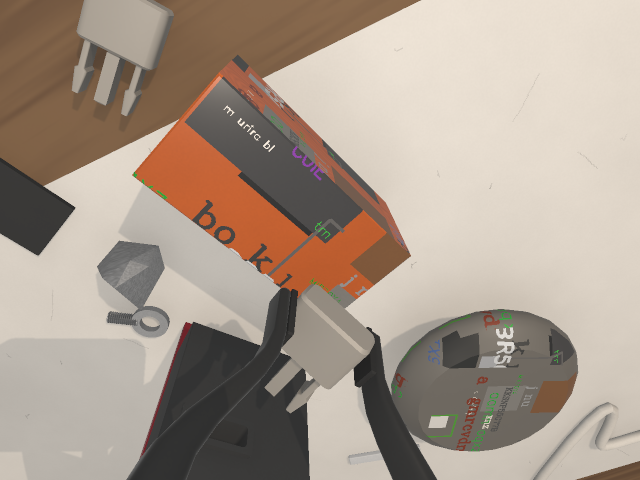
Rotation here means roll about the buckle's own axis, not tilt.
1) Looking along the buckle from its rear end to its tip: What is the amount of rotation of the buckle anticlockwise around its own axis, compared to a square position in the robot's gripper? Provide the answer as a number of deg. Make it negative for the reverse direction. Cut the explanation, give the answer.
-26
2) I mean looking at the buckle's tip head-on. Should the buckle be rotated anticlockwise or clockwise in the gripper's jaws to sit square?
clockwise
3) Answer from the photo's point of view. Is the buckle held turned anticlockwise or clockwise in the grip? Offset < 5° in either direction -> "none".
clockwise
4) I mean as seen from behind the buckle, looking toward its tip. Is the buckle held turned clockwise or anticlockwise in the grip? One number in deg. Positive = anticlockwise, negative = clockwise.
-26
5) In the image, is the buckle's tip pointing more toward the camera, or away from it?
away
